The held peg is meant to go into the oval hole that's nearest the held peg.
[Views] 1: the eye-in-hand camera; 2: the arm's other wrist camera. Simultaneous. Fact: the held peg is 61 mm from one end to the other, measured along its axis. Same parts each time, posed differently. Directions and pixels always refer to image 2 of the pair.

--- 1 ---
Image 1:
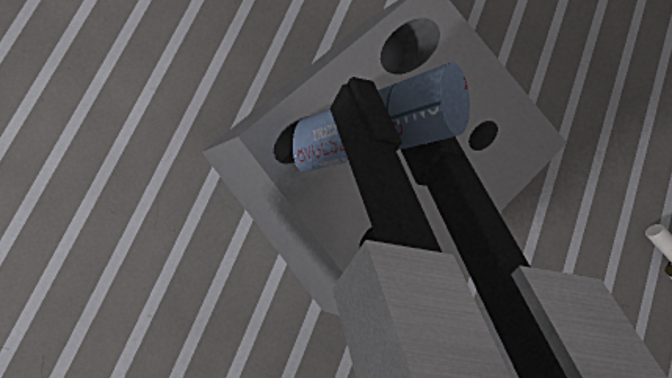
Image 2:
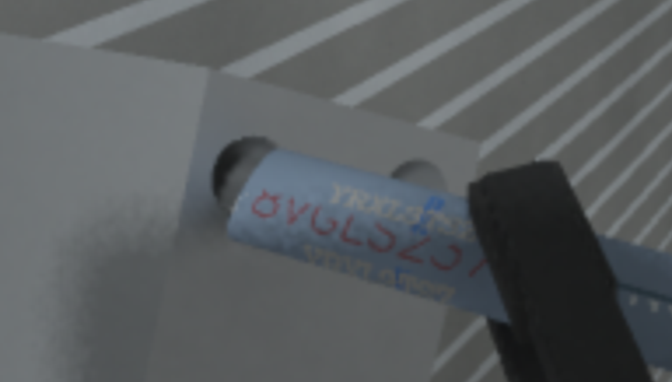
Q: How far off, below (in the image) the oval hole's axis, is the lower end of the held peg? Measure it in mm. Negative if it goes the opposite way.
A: +2
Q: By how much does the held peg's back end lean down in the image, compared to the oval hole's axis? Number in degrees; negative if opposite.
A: +2
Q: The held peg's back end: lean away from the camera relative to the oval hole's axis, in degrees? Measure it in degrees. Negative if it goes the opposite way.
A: +9
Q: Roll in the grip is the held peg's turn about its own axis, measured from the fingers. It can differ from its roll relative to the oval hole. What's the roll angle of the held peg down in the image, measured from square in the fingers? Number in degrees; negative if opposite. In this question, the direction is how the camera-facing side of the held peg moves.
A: 0
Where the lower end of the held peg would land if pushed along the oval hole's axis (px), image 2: (248, 191)
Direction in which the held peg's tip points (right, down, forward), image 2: [-0.82, -0.24, 0.52]
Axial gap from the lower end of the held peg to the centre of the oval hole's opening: 1 mm

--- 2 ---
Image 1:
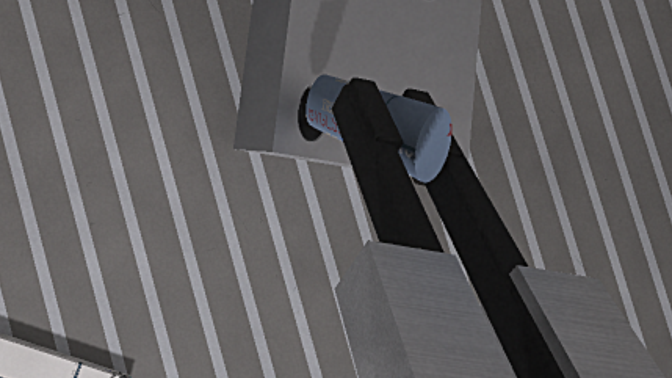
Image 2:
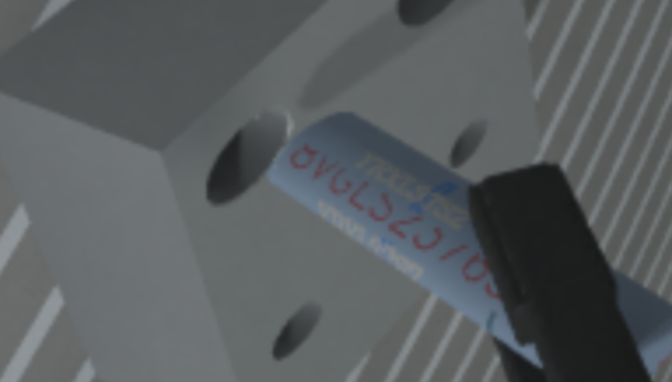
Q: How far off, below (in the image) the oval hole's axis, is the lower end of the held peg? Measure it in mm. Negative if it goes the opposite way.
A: -4
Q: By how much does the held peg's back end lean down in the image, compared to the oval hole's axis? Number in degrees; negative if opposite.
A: +10
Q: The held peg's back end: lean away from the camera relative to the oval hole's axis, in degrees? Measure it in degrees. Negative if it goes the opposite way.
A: -8
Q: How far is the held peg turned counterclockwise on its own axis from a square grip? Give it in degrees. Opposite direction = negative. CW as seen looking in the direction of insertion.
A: 0
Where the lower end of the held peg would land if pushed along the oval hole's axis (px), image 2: (256, 128)
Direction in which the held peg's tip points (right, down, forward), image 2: [-0.50, -0.40, 0.77]
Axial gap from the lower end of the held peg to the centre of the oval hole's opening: 11 mm
